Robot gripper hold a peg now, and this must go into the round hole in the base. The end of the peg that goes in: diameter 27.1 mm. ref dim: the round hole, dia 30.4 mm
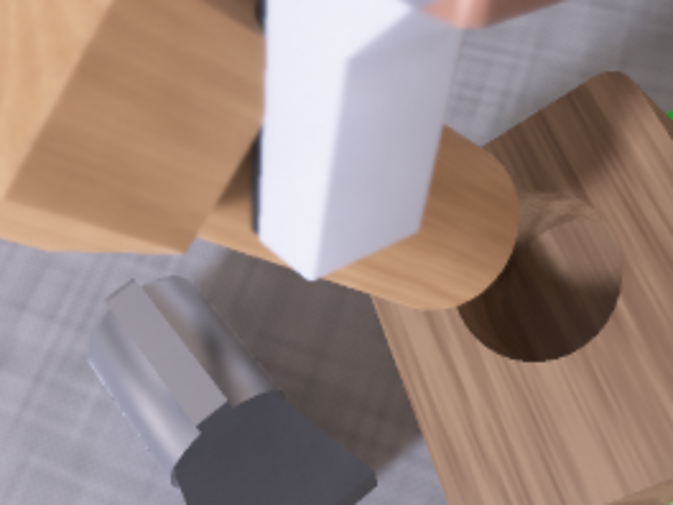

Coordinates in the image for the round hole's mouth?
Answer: [531, 273]
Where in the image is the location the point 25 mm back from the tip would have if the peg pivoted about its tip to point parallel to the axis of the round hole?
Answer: [345, 180]
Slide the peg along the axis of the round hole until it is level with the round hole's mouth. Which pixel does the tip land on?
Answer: [514, 260]
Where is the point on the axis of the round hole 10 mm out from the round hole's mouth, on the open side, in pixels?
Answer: [506, 262]
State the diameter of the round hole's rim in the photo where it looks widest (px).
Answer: 175
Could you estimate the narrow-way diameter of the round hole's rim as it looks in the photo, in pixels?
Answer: 167
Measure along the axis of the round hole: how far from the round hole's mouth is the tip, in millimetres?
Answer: 28.6 mm
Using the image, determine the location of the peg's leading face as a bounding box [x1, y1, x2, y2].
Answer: [360, 139, 518, 310]
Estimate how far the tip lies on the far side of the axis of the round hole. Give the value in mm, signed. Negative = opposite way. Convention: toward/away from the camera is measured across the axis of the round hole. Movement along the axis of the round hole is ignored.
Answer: 4.0
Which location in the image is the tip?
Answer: [435, 223]
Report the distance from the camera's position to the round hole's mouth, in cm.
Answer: 17.0 cm
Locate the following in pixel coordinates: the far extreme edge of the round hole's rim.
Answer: [460, 240]
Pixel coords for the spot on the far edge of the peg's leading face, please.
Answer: [370, 192]
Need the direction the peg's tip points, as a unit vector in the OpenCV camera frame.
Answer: [0.65, 0.28, 0.71]
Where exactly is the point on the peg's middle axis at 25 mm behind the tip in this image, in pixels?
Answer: [345, 180]
